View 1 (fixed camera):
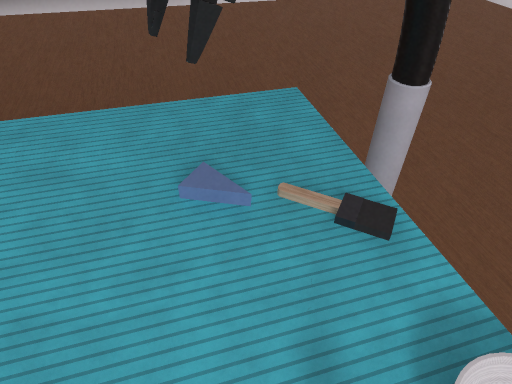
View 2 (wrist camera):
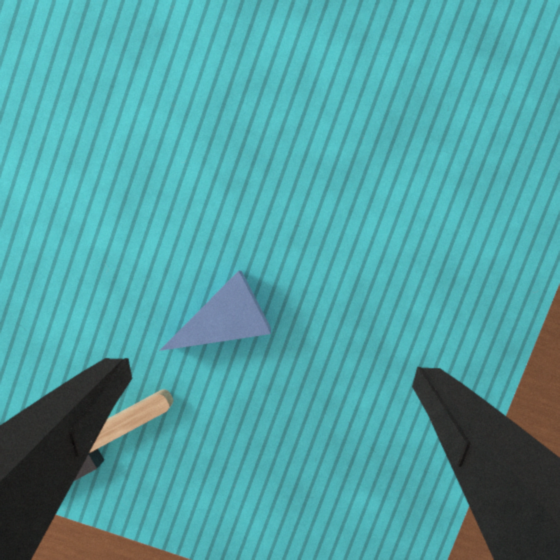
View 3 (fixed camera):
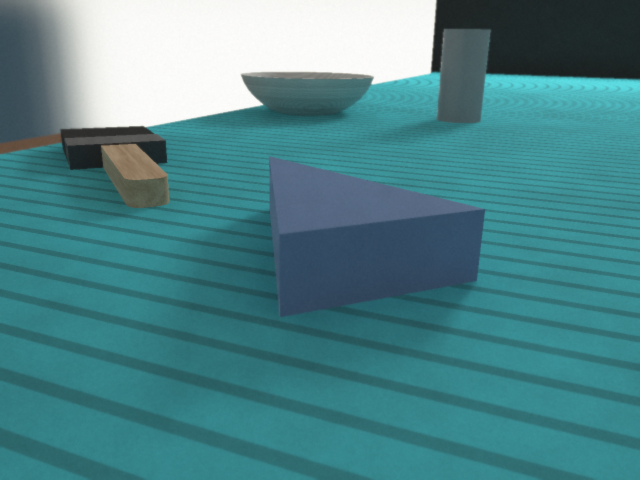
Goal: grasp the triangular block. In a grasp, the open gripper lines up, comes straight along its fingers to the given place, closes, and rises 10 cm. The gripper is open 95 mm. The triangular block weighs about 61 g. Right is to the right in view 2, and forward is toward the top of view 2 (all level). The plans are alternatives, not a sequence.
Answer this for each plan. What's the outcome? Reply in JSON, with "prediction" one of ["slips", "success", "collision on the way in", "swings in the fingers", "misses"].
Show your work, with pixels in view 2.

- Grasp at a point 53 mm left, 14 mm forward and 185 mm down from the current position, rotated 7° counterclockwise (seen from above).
Open fingertips: [168, 293] and [269, 283]
Their height above the table: 6 mm
Way in: clear.
The fingers overlap it by 19 mm from their tips.
They meet a corner or a slope.
That's too steep for friction to hold.
Answer: {"prediction": "slips"}

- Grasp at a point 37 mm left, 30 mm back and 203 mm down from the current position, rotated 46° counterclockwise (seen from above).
Open fingertips: [205, 363] and [272, 297]
Their height above the table: -12 mm
Way in: a finger hits the table at [278, 305].
Answer: {"prediction": "collision on the way in"}

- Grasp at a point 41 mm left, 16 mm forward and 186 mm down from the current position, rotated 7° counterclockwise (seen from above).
Open fingertips: [182, 290] and [282, 281]
Their height above the table: 5 mm
Way in: clear.
The fingers overlap it by 20 mm from their tips.
They meet a corner or a slope.
That's too steep for friction to hold.
Answer: {"prediction": "slips"}

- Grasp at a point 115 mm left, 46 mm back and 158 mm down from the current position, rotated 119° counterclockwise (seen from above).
Open fingertips: [115, 311] and [168, 408]
Their height above the table: 33 mm
Way in: clear.
Between the pads: nothing. They close 27 mm to the side of it.
Answer: {"prediction": "misses"}

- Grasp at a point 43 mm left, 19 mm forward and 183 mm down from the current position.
Open fingertips: [178, 281] and [279, 284]
Their height above the table: 8 mm
Way in: clear.
The fingers overlap it by 17 mm from their tips.
They meet a corner or a slope.
That's too steep for friction to hold.
Answer: {"prediction": "slips"}

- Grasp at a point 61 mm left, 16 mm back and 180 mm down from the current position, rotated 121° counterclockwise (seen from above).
Open fingertips: [183, 275] and [235, 363]
Their height above the table: 10 mm
Way in: clear.
The fingers overlap it by 14 mm from their tips.
Width at the pads: 38 mm
Once gripped, the pads press on it about 20° from head-on.
Weight: about 61 g
Center of mass: [224, 316]
The pads can hold that.
Answer: {"prediction": "success"}

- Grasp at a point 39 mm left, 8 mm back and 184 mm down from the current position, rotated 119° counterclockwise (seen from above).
Open fingertips: [210, 266] and [256, 356]
Their height above the table: 7 mm
Way in: clear.
The fingers overlap it by 18 mm from their tips.
Width at the pads: 54 mm
Once gripped, the pads press on it about 20° from head-on.
Weight: about 61 g
Center of mass: [224, 316]
The pads can hold that.
Answer: {"prediction": "success"}

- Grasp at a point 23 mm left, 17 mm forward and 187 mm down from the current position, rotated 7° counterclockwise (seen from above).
Open fingertips: [201, 289] and [301, 280]
Their height above the table: 4 mm
Way in: clear.
The fingers overlap it by 21 mm from their tips.
They meet a corner or a slope.
That's too steep for friction to hold.
Answer: {"prediction": "slips"}
